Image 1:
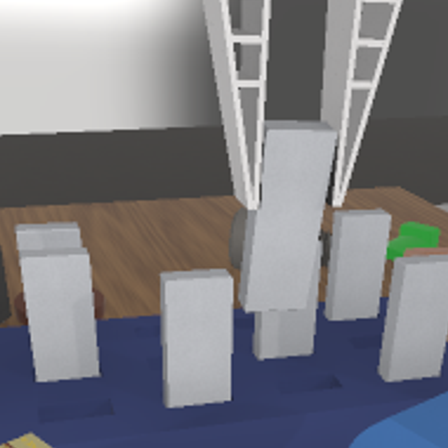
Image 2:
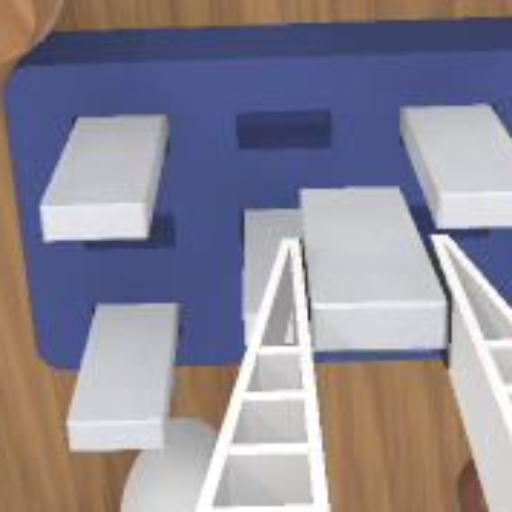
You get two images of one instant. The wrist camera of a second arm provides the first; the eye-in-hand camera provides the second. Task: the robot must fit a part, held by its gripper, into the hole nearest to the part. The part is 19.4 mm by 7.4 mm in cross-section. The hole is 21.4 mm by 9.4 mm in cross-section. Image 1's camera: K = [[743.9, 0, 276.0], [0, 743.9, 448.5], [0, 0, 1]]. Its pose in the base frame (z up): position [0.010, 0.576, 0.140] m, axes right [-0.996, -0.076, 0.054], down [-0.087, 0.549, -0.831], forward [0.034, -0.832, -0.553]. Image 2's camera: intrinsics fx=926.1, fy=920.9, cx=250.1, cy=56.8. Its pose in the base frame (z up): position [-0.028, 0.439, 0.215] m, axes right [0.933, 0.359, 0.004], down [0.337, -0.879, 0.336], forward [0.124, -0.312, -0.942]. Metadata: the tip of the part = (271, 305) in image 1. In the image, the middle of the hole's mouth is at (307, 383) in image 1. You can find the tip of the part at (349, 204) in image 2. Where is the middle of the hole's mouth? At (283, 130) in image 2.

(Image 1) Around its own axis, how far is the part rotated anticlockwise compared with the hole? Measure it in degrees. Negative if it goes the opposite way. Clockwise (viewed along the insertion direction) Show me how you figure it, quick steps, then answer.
Across its tip, its midline runs from (243, 306) to (299, 303)
Matched to the hole, that would run from (243, 306) to (299, 303)
So it's rolled about 0°
=> 0

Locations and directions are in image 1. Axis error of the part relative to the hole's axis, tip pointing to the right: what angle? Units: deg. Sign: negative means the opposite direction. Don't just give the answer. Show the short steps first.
Tip at (271, 305)
50 mm back along its center line: (296, 140)
If it were straight, that would be at (281, 130)
The difference has a component of 16.0 px to the right
At about 3.78 px/mm, that's 16.0 / 3.78 = 4.2 mm
Its tail end leans asin(4.2 / 50) = 5° that way, so its tip points to the left
=> -5

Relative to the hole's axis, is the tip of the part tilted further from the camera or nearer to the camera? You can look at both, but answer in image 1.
Further
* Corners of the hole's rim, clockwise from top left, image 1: (271, 380), (332, 373), (343, 387), (281, 394)
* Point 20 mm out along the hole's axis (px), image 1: (312, 327)
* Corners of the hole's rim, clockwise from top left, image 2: (235, 112), (331, 109), (331, 147), (237, 150)
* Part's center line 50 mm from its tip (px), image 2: (376, 316)
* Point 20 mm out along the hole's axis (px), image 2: (287, 170)
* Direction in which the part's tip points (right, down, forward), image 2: [0.03, -0.17, 0.98]
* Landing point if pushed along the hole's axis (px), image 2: (337, 149)
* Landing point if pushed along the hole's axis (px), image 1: (267, 380)
